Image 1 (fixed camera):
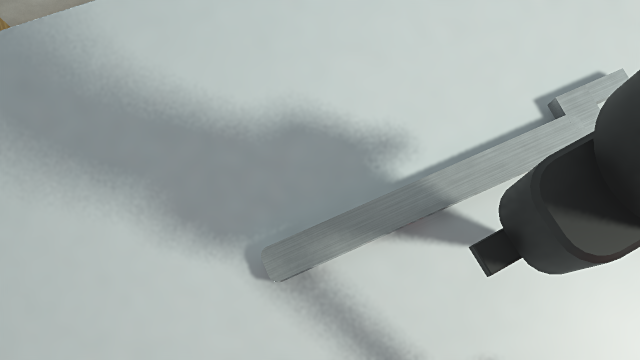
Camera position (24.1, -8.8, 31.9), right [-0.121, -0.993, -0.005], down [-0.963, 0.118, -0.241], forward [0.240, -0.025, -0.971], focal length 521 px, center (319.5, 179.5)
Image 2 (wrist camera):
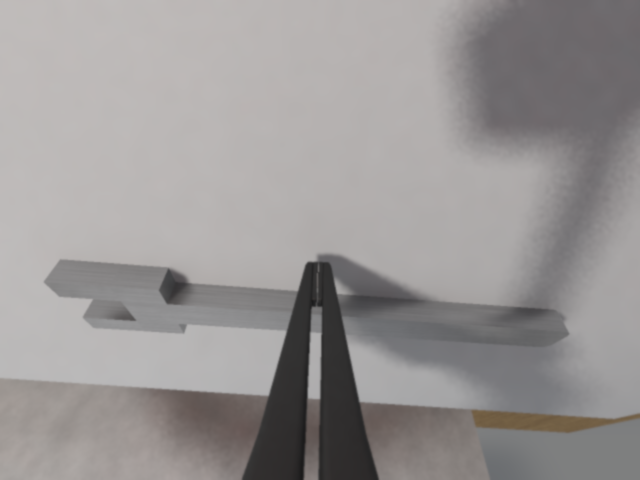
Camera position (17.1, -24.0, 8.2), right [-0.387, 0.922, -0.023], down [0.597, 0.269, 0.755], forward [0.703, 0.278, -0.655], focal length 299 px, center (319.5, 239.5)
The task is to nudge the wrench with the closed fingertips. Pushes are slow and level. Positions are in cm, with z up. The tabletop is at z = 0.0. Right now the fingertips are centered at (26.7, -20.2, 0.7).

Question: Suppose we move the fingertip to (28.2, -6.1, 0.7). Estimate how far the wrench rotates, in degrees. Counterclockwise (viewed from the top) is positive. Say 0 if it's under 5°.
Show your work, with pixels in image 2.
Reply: The push goes from (318, 265) to (529, 337).
In image 2, it goes mostly right.
The center of mass is at (305, 312).
The push's line passes above the center of mass.
Pushing right, above the center of mass, turns it clockwise.
Answer: -8
